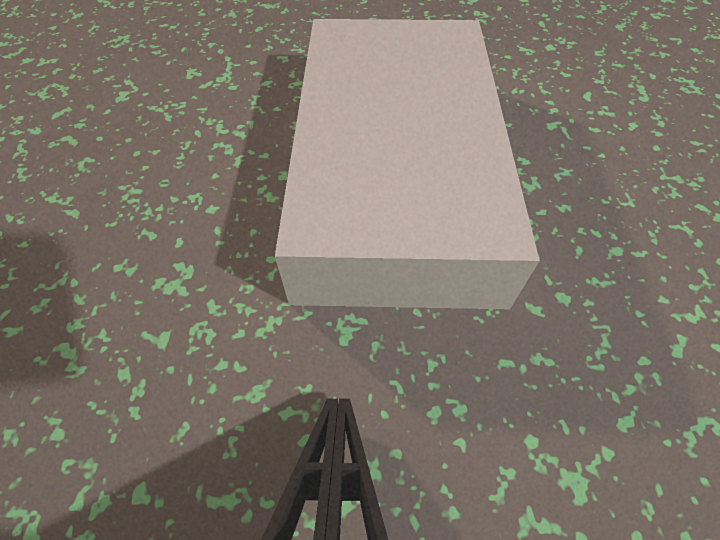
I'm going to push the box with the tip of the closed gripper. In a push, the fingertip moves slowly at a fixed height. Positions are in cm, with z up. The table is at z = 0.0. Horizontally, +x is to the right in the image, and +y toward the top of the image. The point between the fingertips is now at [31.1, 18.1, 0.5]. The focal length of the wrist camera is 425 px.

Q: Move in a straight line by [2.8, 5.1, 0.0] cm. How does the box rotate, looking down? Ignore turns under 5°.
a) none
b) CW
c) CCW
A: c

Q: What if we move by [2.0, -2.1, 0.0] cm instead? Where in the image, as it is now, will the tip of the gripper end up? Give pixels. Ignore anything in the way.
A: [433, 513]

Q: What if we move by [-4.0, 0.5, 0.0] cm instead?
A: [167, 388]

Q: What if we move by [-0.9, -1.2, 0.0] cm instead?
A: [292, 467]

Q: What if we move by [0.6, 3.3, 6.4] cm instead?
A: [367, 49]
